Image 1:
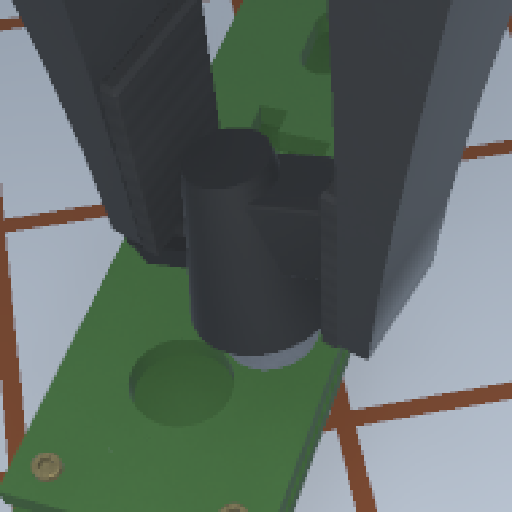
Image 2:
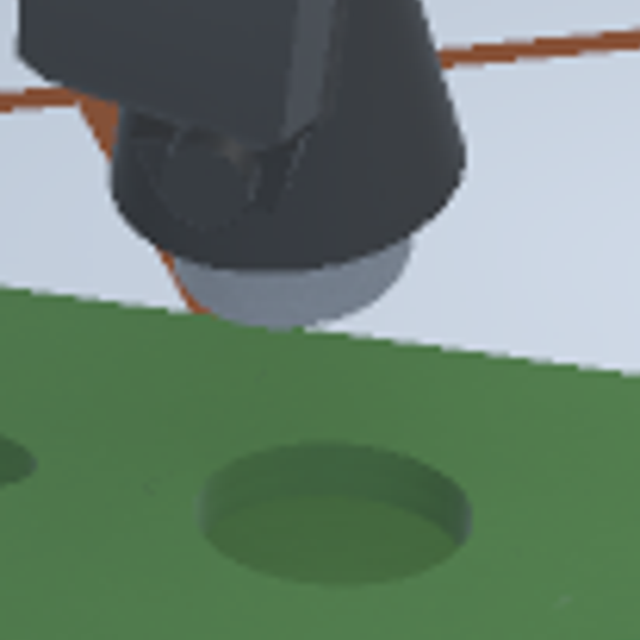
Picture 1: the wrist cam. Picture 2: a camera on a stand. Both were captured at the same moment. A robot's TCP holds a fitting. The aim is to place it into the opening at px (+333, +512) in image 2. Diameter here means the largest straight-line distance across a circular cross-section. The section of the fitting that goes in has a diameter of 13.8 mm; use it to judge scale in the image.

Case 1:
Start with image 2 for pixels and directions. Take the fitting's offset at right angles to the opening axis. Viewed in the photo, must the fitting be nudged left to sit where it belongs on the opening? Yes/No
No

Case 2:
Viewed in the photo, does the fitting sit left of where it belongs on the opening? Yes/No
Yes

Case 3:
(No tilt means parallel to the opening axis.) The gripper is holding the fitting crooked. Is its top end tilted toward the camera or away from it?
toward

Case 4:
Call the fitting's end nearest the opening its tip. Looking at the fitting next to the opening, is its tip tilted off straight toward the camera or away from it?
Its tip is tilted off away from the camera.

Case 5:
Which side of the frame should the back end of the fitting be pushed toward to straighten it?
Right

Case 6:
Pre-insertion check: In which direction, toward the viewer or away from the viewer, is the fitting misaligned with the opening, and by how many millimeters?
Away from the viewer, 13.8 mm
